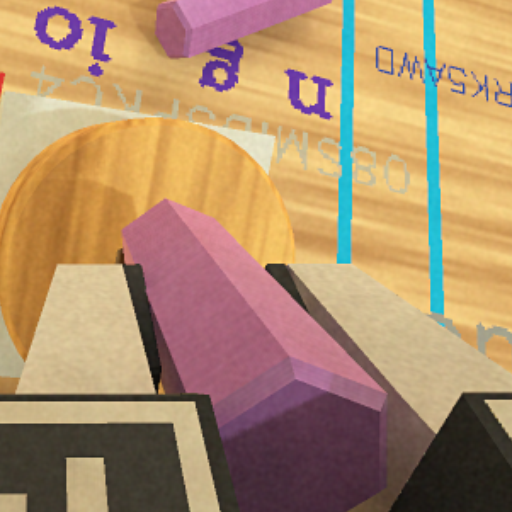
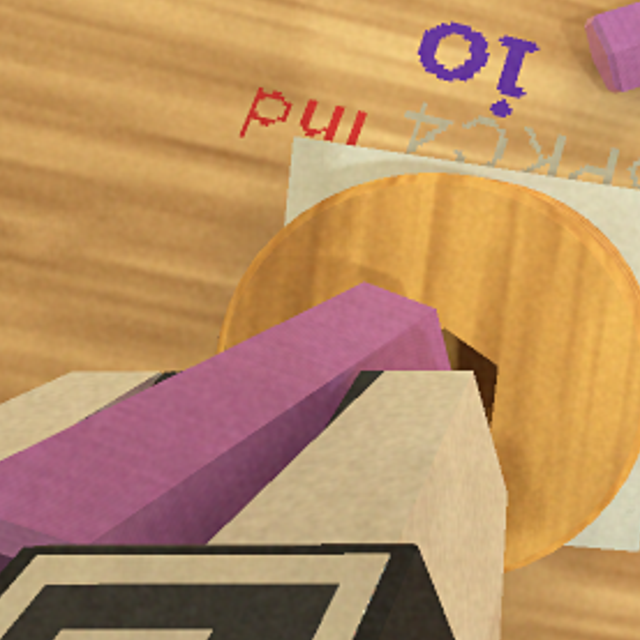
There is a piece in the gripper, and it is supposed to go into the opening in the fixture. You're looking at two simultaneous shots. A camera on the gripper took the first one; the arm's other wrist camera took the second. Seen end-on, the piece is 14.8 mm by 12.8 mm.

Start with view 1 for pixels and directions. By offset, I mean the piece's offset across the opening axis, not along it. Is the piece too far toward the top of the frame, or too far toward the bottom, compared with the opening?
Too far toward the top
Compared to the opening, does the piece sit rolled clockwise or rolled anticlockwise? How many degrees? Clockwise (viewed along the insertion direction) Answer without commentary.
17° anticlockwise
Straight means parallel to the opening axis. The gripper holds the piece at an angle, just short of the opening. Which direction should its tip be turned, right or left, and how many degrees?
Left, 8 degrees
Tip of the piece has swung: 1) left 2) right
2
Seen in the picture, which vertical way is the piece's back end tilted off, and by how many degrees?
Down, 8°
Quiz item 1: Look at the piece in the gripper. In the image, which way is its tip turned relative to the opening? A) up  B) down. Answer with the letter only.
A
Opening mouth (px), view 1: (152, 278)
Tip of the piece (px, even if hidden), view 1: (168, 247)
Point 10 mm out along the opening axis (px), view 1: (173, 293)
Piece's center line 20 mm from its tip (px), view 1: (203, 305)
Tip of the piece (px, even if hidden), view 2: (387, 348)
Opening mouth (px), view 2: (437, 390)
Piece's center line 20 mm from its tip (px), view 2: (274, 426)
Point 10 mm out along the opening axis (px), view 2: (413, 411)
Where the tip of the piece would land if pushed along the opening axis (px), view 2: (420, 330)
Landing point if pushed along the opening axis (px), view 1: (143, 234)
